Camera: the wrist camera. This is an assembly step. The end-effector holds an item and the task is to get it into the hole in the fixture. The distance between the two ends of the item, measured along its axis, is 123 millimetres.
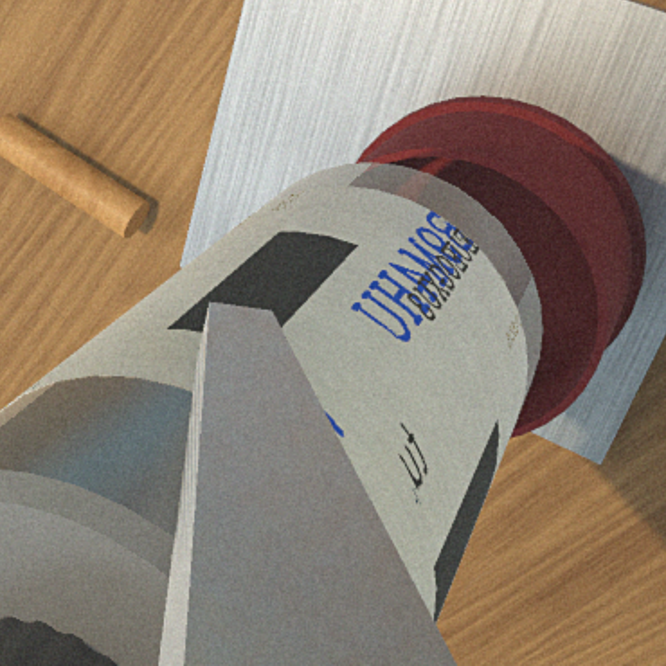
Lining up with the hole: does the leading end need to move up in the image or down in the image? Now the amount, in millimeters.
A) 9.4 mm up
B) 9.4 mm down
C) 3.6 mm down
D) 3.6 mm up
B
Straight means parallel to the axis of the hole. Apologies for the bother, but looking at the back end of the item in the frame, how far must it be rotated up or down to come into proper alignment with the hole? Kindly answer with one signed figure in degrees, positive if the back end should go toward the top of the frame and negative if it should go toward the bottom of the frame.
-2.5°
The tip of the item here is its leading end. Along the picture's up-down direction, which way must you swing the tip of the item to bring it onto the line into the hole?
Upward
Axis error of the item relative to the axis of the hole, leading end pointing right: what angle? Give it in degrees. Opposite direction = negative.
-3.3
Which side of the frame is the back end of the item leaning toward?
Right
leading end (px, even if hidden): (382, 311)
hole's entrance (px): (440, 301)
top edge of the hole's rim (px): (454, 158)
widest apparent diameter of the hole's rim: 308 px
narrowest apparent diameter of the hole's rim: 264 px
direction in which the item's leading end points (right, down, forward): [0.43, -0.31, 0.85]
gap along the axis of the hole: 28.3 mm
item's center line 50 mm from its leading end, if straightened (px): (262, 450)
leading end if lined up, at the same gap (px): (394, 362)
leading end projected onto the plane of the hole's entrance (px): (430, 254)
